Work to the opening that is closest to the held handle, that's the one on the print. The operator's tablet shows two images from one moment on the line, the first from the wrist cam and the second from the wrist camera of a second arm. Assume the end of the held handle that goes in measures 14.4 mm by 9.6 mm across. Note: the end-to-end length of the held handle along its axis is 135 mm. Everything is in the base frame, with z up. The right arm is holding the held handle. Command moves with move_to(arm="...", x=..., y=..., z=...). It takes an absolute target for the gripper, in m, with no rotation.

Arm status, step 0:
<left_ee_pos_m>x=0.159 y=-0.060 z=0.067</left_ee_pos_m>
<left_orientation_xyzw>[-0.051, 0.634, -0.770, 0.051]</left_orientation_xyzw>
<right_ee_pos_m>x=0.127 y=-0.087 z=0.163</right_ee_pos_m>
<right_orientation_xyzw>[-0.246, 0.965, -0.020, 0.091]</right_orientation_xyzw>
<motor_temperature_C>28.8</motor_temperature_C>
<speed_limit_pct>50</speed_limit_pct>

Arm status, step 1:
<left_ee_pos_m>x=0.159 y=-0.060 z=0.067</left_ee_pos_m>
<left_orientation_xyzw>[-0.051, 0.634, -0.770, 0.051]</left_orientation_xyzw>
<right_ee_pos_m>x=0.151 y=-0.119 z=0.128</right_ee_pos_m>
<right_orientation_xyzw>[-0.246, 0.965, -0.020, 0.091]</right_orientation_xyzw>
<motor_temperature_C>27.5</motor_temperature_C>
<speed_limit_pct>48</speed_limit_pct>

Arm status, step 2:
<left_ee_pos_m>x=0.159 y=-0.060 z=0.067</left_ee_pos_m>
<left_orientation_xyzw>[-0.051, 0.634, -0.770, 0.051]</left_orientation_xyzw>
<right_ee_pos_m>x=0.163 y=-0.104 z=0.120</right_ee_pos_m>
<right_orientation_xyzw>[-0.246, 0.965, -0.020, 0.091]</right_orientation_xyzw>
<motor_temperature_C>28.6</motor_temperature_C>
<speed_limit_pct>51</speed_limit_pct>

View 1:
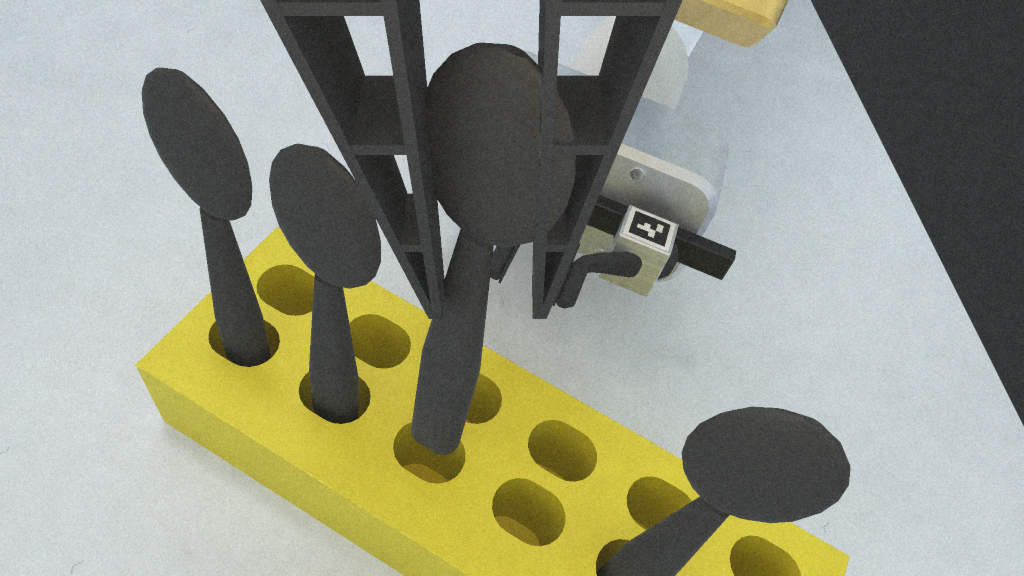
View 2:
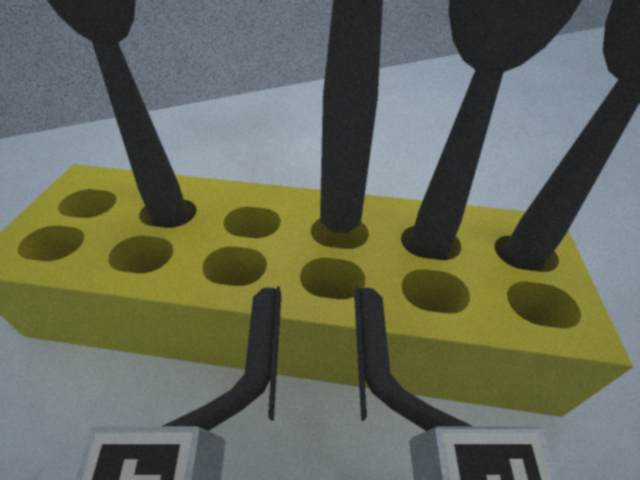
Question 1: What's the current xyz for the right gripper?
x=0.163 y=-0.104 z=0.120

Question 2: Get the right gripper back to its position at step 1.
move_to(arm="right", x=0.151, y=-0.119, z=0.128)
